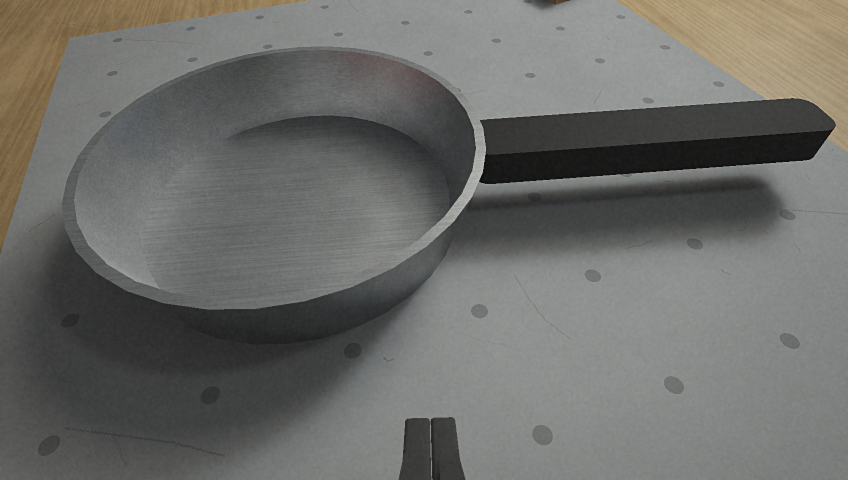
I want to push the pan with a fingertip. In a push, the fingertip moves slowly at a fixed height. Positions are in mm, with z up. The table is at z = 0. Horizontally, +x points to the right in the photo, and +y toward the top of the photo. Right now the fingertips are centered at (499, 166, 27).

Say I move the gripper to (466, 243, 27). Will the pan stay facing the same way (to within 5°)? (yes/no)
yes
